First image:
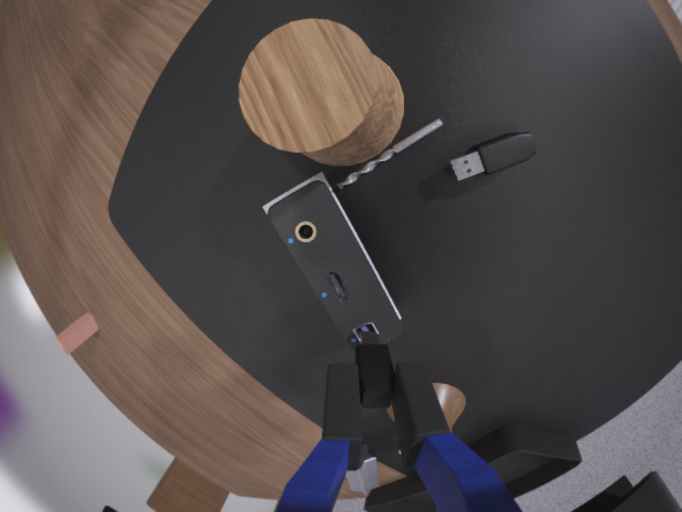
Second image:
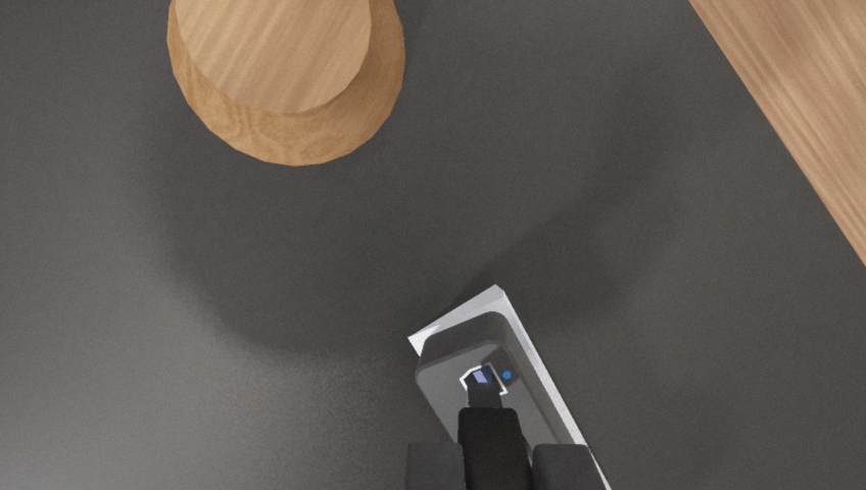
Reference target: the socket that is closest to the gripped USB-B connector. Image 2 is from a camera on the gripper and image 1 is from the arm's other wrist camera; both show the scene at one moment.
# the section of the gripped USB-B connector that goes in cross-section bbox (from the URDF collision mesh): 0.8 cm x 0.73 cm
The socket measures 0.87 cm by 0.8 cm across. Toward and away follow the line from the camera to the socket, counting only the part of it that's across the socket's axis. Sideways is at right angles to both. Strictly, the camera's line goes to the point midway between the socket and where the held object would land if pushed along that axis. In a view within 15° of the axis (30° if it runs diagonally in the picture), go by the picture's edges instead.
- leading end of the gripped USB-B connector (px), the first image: (368, 338)
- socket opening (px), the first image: (366, 332)
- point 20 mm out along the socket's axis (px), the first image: (376, 357)
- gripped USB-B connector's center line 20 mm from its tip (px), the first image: (373, 368)
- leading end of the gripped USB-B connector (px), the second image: (481, 395)
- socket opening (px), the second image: (482, 383)
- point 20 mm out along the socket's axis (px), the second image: (479, 441)
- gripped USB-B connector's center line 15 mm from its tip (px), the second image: (488, 438)
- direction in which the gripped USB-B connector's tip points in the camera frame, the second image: [0.01, -0.29, 0.96]
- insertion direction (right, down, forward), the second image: [0.13, -0.35, 0.93]
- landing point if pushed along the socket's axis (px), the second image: (482, 383)
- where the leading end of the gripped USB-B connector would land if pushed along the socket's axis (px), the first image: (366, 332)
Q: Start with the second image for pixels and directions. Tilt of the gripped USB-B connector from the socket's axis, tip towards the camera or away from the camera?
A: away
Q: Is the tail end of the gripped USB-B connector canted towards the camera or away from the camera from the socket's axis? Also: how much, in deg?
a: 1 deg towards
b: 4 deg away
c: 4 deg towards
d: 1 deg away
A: c
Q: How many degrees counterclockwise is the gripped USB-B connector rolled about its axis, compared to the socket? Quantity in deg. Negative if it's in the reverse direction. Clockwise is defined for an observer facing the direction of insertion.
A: -29
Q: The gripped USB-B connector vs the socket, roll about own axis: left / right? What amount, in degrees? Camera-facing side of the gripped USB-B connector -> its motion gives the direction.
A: 29 deg right
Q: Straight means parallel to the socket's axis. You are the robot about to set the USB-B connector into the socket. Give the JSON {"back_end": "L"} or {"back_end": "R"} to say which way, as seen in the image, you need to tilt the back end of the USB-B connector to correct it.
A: {"back_end": "L"}
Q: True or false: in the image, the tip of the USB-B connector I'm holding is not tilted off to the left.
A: False
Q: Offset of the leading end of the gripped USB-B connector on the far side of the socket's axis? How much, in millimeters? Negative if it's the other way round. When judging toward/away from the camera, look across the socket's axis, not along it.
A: 0.0
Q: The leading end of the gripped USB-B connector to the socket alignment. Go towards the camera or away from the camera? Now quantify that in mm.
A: 0.0 mm
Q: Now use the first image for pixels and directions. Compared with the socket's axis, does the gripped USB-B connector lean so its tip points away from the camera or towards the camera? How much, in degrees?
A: 1 deg towards
